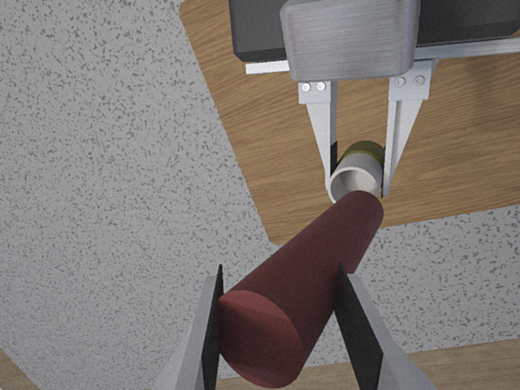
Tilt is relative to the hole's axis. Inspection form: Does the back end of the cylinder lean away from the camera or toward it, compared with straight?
The back end leans 10° toward the camera.
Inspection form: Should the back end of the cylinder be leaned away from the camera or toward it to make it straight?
The back end should be leaned 10° away from the camera.
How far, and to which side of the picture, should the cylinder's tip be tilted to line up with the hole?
7° to the left
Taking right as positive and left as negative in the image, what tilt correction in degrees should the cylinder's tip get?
-7°
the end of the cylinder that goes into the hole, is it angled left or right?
right
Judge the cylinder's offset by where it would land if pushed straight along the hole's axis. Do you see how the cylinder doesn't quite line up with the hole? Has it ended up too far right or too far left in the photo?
It's ended up too far right.
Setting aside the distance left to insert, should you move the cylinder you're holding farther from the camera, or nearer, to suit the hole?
Nearer
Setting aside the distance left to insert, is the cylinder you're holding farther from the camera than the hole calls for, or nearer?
Farther
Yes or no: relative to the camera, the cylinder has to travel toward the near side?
Yes
